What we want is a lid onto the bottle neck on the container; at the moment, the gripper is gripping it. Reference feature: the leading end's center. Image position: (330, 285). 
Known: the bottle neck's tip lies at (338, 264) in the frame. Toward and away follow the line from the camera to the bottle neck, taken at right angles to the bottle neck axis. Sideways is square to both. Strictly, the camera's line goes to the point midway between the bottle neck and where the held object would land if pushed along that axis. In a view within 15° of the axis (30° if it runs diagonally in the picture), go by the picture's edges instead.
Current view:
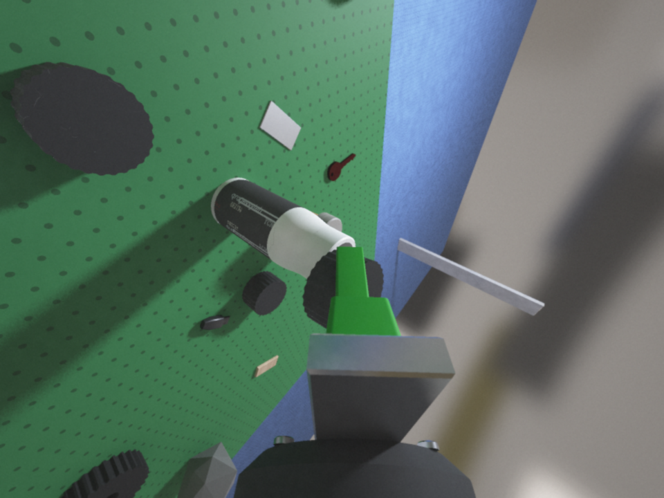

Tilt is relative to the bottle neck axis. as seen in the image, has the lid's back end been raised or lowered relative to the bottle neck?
it's been raised.
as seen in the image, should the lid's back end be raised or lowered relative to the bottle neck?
it should be lowered.
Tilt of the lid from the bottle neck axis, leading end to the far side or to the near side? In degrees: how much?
Far side, 9°
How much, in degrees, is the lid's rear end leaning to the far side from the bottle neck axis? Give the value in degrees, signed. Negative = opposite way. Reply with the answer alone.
-9
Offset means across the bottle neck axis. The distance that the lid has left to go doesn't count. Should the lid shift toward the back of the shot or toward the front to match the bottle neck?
Toward the back
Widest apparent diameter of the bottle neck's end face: 57 px
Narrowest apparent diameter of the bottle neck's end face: 25 px
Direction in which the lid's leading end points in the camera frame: [-0.76, -0.26, 0.60]
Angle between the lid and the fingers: 53°
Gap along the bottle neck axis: 6.1 mm
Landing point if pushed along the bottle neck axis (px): (321, 279)
